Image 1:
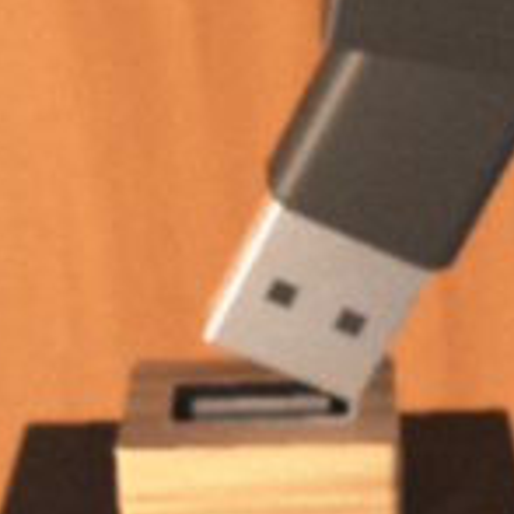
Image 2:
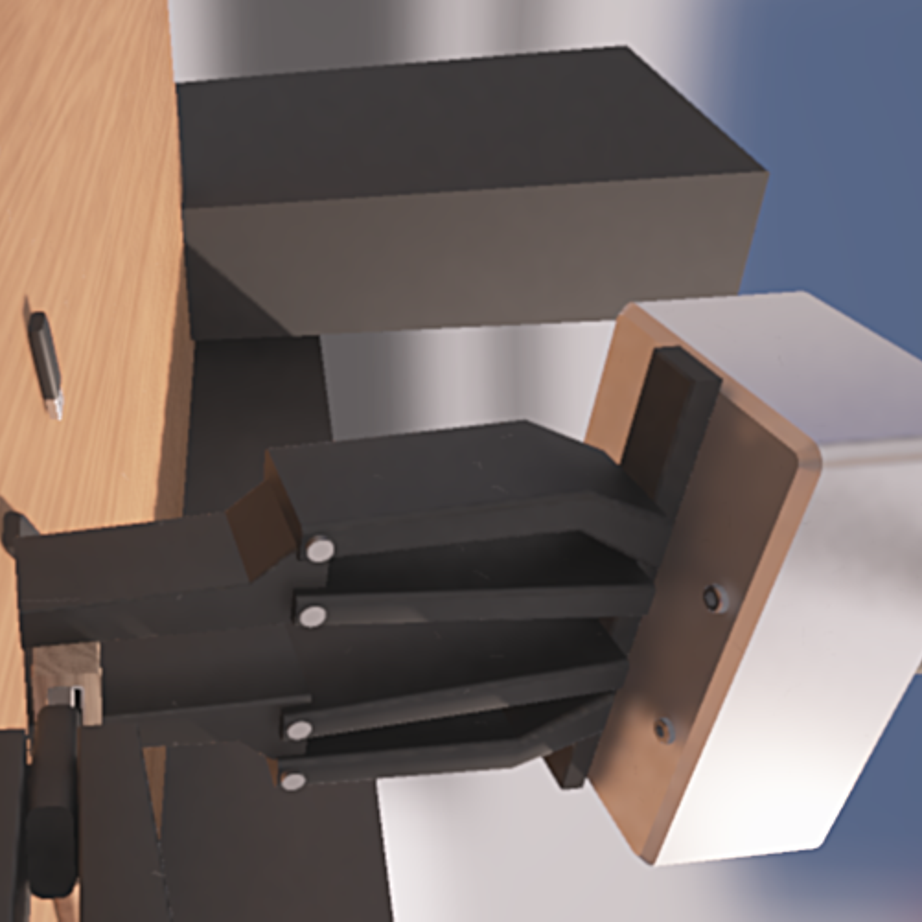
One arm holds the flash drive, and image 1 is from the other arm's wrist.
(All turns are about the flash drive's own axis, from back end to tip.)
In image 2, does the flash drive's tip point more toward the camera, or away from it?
away
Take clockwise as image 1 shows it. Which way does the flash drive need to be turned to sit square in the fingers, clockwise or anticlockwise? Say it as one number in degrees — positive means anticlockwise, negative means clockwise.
+0.2
